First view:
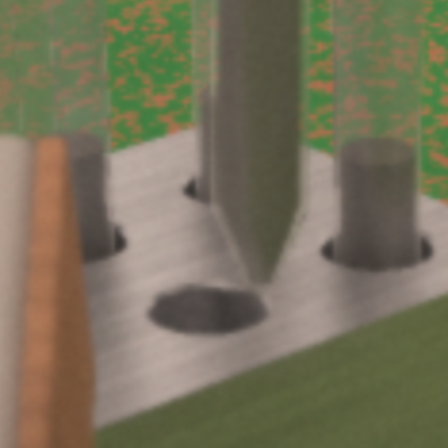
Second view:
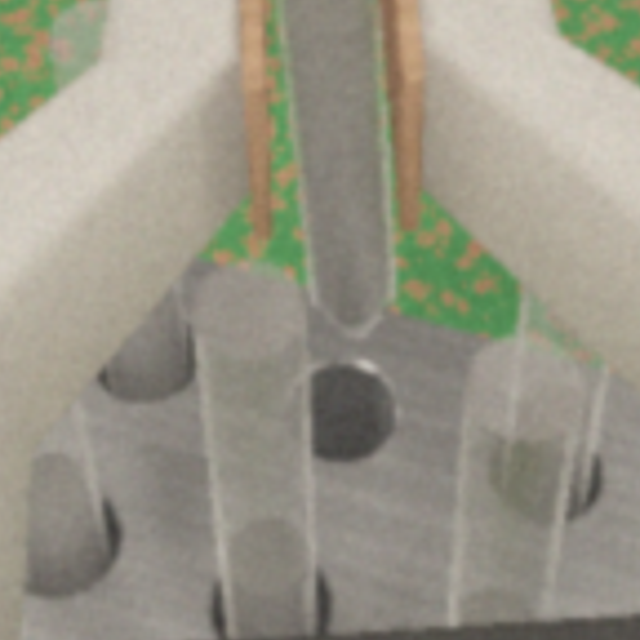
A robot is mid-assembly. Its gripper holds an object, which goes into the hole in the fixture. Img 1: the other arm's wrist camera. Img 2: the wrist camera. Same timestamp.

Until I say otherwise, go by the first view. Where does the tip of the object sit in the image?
(260, 289)
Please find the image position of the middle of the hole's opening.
(208, 308)
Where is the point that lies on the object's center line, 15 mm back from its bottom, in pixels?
(260, 126)
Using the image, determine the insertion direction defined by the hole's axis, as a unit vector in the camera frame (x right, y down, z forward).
[-0.02, 0.91, 0.42]
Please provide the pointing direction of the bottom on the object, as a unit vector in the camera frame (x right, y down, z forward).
[-0.03, 0.93, 0.37]
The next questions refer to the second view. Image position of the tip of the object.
(356, 329)
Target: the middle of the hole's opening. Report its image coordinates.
(342, 409)
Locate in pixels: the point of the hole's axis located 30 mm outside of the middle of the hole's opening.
(339, 230)
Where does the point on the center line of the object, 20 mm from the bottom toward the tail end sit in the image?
(346, 212)
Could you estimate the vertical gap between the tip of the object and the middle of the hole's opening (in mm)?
4
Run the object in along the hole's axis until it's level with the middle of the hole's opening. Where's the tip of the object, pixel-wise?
(356, 350)
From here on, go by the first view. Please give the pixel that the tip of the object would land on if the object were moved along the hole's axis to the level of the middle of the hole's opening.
(261, 329)
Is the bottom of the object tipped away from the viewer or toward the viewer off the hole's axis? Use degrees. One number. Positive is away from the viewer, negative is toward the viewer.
-3
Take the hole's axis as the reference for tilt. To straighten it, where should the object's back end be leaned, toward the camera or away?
It should be leaned toward the camera.
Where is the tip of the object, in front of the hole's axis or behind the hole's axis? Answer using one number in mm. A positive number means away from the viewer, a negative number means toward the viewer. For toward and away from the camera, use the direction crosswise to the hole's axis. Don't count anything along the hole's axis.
-5
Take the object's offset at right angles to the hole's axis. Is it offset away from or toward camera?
Toward
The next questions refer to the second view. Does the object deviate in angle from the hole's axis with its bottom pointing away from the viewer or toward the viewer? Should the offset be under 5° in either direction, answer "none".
none
